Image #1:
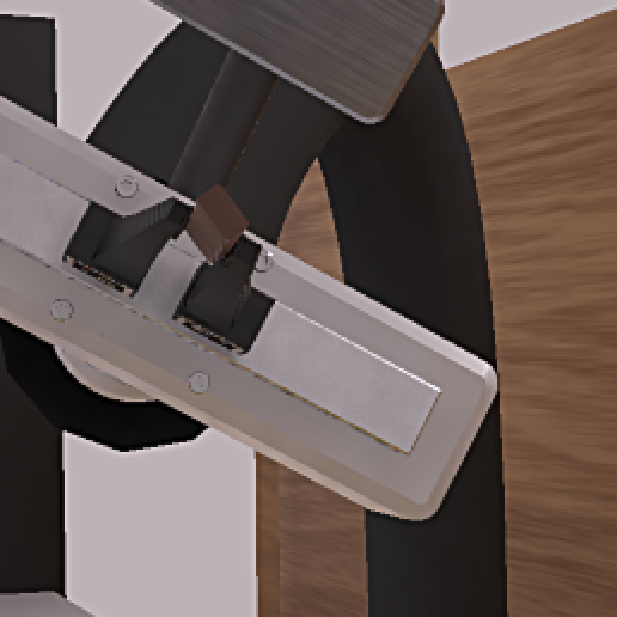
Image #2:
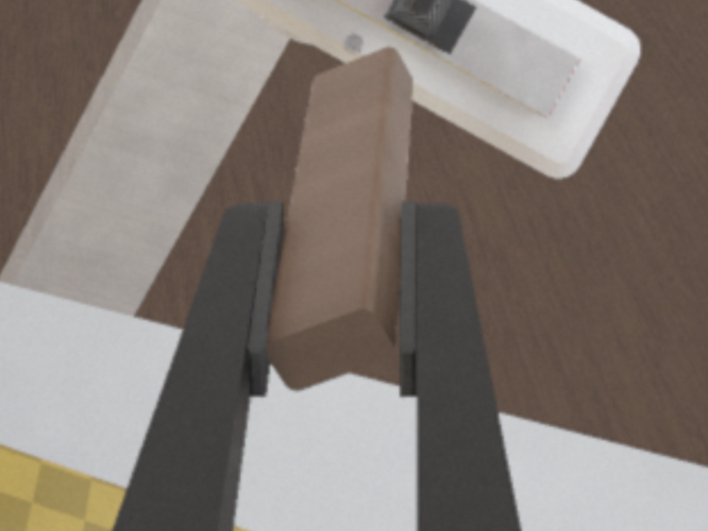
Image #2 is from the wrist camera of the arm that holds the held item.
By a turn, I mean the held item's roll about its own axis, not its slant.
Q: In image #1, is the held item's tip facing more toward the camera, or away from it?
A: Toward
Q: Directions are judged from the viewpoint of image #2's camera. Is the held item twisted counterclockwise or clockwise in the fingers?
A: Counterclockwise
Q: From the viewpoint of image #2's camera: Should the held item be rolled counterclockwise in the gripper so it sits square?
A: No
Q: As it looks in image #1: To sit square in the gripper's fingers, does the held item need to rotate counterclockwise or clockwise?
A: Counterclockwise
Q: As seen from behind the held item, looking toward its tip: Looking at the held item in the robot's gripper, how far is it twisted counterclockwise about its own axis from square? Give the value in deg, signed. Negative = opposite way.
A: 25.7
